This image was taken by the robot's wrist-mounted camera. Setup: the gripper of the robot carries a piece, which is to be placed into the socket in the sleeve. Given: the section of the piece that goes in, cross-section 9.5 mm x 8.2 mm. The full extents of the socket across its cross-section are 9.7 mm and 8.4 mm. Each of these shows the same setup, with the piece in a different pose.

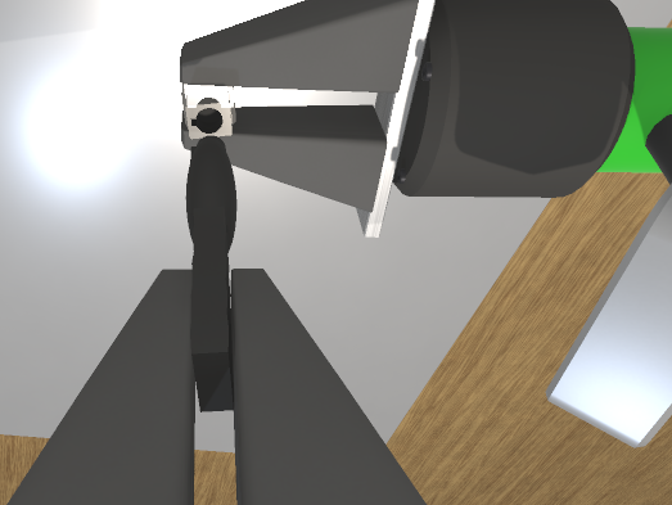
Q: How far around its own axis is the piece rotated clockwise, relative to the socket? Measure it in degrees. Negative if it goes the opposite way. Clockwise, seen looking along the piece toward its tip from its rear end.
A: 1
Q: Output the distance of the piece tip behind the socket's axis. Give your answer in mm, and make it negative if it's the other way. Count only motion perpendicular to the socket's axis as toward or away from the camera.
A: -5
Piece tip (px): (210, 148)

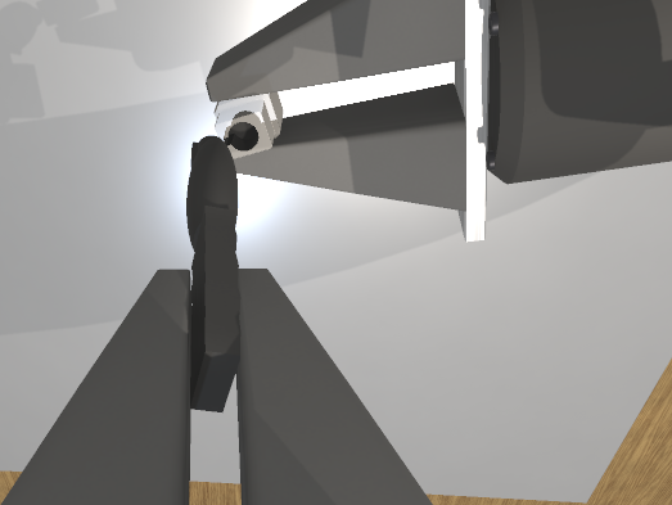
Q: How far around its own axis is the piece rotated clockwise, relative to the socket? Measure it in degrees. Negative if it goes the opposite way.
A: 33
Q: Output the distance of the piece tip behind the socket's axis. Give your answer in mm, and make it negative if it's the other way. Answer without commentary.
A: 5
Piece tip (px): (211, 148)

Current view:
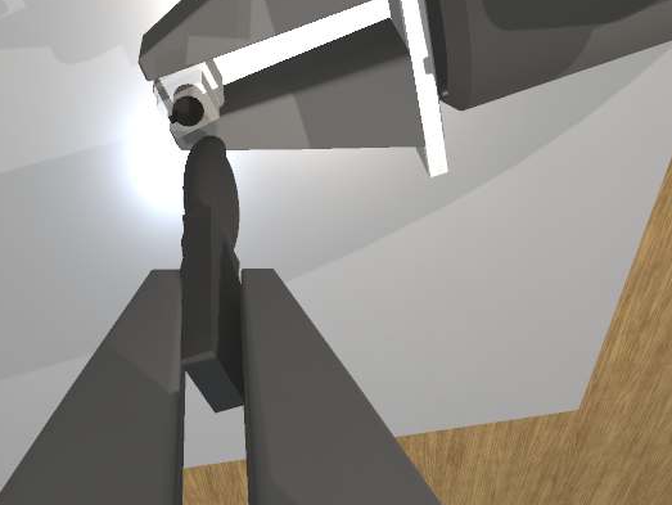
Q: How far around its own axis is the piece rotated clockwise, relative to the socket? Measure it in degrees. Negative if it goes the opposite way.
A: 4
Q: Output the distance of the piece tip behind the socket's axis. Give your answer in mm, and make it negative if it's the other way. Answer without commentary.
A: 10
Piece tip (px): (210, 148)

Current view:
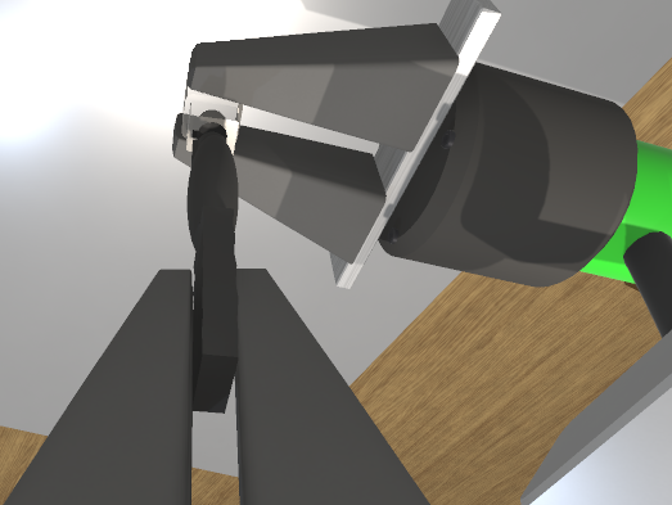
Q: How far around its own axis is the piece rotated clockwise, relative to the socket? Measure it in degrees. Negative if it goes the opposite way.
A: 0
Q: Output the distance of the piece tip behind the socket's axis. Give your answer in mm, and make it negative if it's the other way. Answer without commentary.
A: 0
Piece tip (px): (212, 145)

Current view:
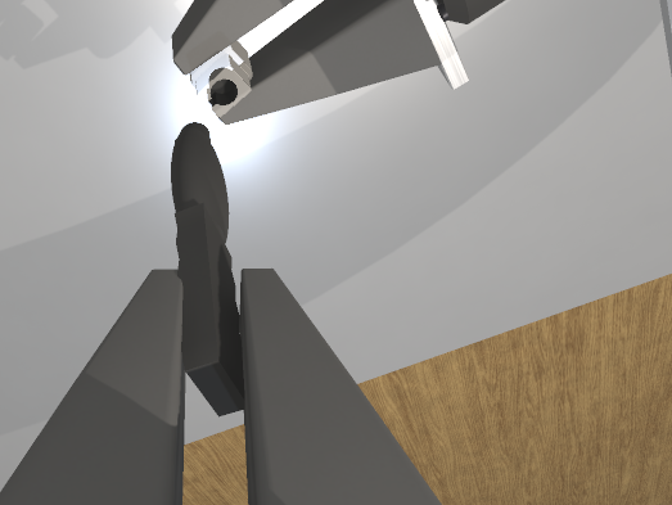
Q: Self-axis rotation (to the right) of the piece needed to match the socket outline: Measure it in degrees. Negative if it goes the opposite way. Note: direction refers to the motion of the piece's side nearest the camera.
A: -20
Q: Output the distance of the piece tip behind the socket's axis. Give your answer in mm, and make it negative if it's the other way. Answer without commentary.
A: -5
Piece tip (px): (194, 135)

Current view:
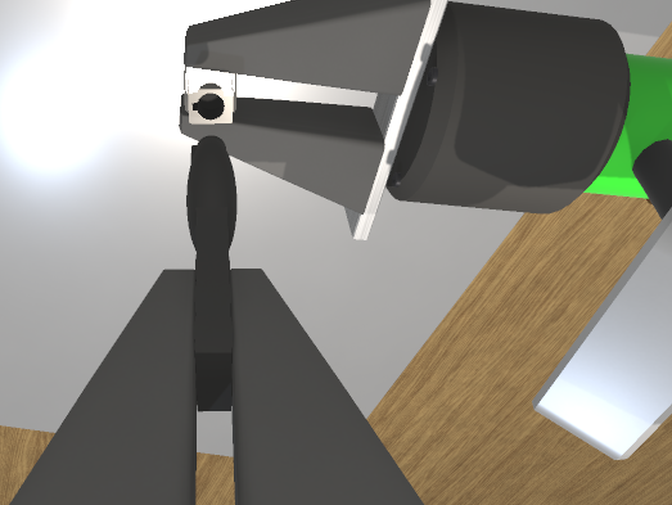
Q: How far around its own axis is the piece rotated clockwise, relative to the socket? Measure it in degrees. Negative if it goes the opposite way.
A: 0
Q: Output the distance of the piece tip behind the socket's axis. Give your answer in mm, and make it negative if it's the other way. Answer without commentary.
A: 0
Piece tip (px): (211, 148)
